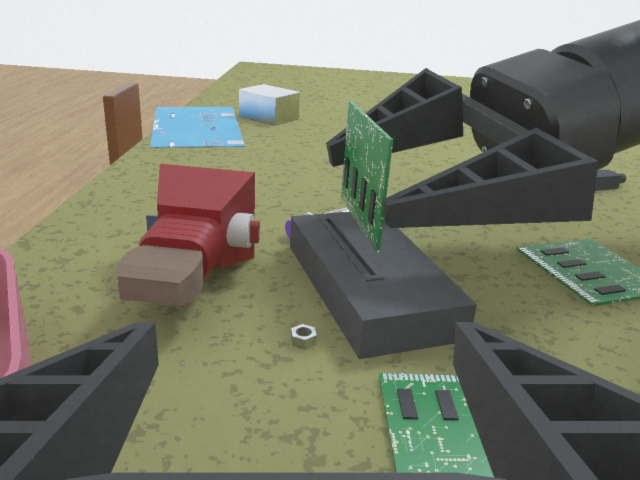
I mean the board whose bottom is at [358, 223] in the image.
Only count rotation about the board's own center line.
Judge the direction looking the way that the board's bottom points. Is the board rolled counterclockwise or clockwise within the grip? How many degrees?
clockwise, 8°
